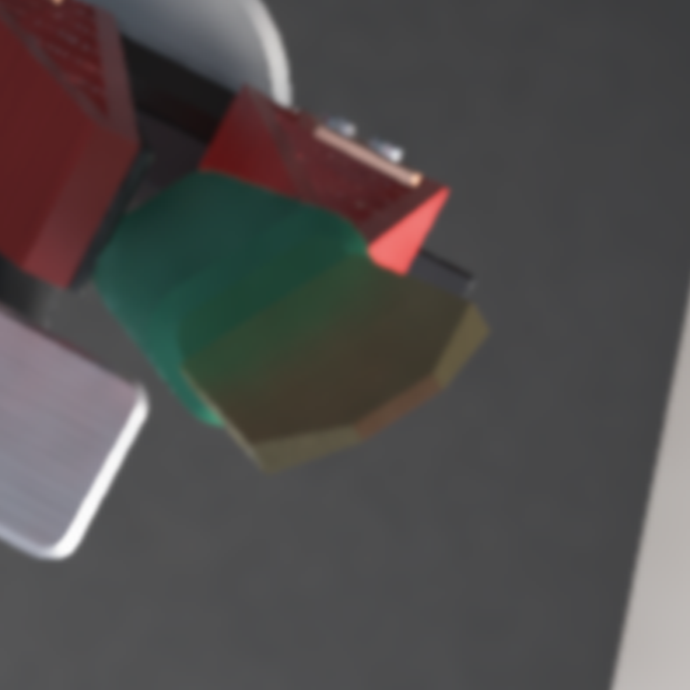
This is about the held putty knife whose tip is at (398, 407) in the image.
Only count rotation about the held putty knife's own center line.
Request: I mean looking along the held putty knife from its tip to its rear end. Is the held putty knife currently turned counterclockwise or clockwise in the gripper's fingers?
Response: Clockwise
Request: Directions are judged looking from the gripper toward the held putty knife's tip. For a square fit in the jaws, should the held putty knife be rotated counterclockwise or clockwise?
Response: Clockwise
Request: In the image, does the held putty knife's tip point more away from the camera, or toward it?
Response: Toward
